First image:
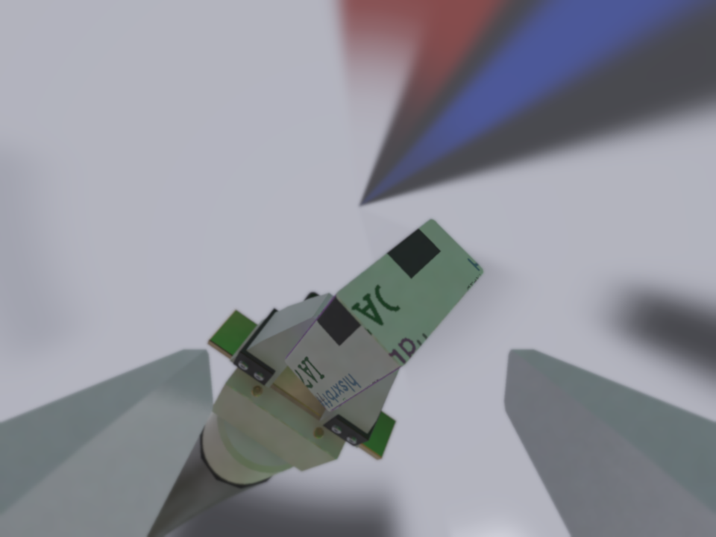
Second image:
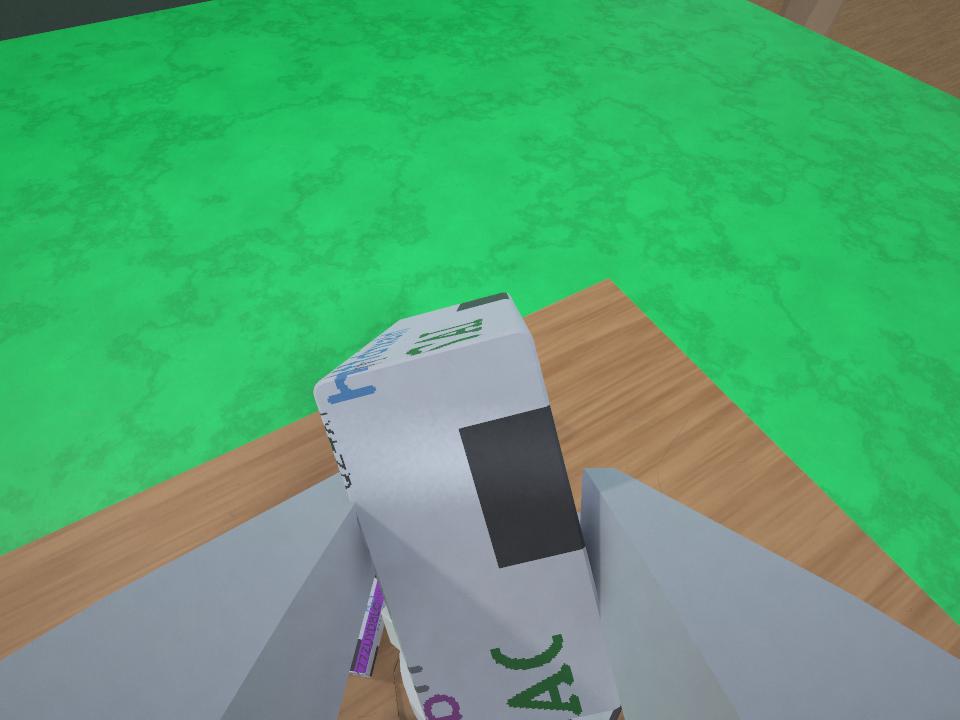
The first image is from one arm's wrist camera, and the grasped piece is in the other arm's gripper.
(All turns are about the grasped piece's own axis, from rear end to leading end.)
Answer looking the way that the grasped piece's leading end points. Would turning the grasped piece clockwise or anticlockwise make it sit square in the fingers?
Clockwise

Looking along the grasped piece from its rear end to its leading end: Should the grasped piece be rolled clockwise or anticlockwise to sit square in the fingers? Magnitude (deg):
15.0° clockwise

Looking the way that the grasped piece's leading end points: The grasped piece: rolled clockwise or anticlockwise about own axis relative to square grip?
Anticlockwise

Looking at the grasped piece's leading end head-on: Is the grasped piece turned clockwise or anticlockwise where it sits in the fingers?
Clockwise
